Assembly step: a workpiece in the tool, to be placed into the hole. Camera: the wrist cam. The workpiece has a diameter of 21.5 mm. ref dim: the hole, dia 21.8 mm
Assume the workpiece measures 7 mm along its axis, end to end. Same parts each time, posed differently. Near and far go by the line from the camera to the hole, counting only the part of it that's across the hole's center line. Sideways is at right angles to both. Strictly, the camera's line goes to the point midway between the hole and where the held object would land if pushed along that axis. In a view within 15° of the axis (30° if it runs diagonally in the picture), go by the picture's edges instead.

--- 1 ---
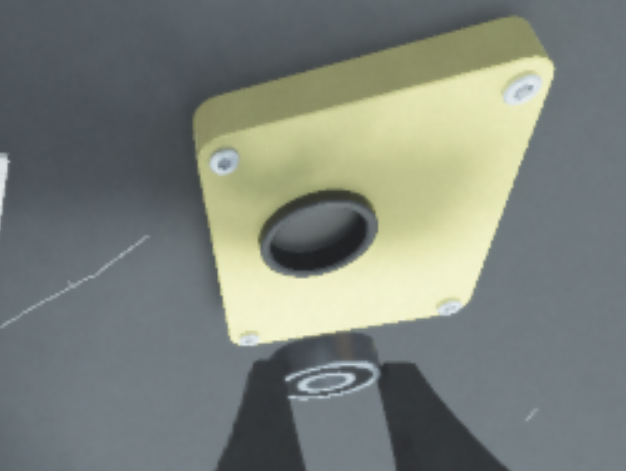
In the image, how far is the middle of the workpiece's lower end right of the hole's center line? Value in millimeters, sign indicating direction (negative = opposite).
-4.6
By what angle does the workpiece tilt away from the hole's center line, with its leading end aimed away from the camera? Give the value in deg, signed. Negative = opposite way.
-9.3
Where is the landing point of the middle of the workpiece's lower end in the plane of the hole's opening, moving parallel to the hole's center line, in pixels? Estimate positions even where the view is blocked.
[296, 242]

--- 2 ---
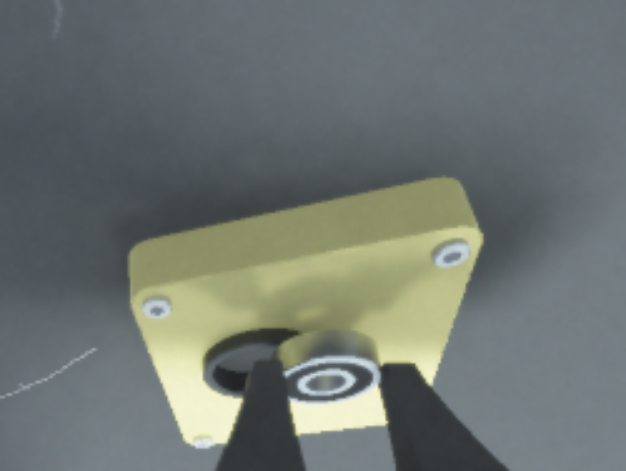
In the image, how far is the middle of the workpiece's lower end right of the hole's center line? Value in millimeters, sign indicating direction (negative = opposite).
13.6
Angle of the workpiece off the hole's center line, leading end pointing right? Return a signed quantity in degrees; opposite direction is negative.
3.5
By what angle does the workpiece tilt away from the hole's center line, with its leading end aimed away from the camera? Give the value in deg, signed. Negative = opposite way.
-1.1
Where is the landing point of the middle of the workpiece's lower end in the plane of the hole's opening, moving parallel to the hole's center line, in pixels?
[319, 343]

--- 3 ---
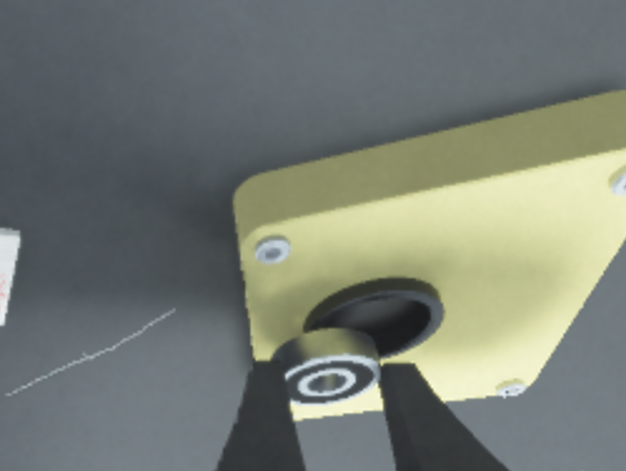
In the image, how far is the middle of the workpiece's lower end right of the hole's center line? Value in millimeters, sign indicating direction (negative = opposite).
-11.0
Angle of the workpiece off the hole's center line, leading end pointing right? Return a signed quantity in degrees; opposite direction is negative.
0.2
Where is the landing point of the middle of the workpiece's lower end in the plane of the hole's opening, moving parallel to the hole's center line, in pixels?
[318, 346]

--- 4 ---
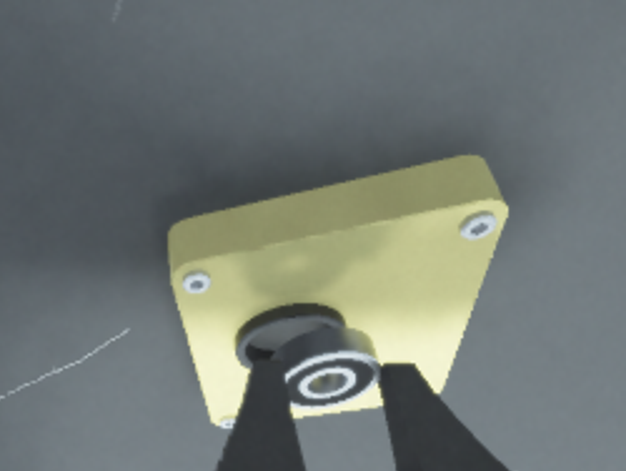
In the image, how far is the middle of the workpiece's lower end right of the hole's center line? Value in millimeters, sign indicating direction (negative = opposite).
5.7
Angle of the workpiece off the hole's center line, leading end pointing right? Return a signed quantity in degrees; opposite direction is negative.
-2.3
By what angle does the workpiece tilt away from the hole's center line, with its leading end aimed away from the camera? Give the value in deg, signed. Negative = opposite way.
2.4
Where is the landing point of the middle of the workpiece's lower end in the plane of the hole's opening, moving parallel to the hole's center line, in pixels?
[309, 311]

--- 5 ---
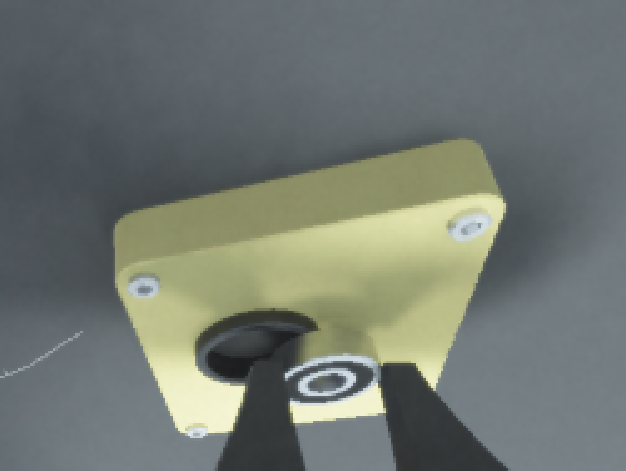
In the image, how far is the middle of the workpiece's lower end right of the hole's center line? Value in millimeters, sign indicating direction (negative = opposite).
12.9
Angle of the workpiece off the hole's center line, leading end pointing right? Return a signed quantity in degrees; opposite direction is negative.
-0.4
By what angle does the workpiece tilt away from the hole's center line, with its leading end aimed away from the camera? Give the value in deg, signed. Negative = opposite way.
1.2
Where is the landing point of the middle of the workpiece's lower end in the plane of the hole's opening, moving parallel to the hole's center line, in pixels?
[320, 355]

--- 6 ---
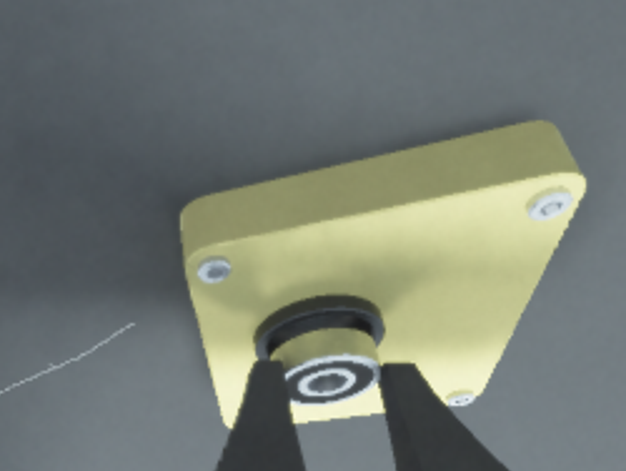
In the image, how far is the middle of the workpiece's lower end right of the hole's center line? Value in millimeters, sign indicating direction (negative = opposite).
0.0
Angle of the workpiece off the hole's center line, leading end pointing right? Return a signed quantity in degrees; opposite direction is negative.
0.0
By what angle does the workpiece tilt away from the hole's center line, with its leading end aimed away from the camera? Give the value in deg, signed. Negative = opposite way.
0.0
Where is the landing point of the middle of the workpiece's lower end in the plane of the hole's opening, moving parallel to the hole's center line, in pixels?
[318, 345]

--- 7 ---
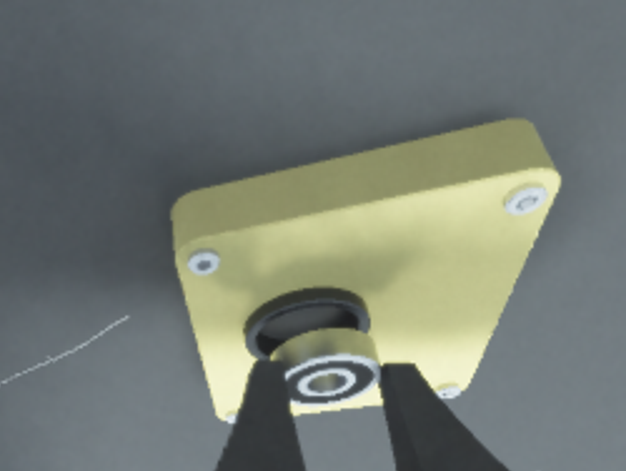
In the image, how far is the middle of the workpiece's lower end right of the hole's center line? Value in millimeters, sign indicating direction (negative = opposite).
2.2
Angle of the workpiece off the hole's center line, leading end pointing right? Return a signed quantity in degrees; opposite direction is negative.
0.3
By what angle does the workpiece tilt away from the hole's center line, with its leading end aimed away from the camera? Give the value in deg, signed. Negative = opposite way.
0.3
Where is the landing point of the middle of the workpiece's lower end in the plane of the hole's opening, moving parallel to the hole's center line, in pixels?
[316, 331]

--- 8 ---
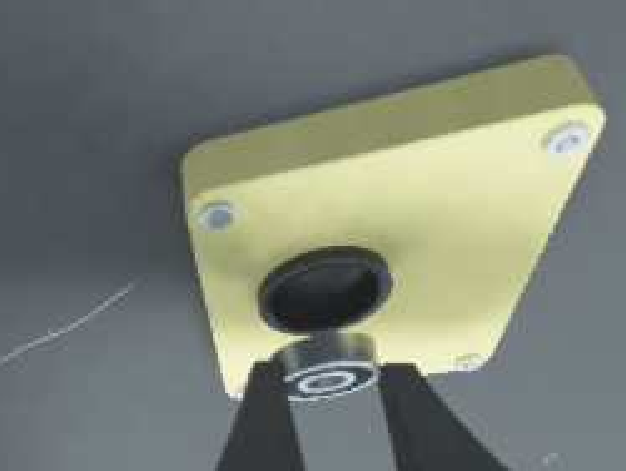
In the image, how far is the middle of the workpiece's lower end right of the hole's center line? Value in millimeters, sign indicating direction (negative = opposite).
-3.0
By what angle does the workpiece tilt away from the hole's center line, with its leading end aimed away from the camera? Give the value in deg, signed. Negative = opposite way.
-8.6
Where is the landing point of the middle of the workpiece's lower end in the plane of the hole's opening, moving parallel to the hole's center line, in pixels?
[313, 321]
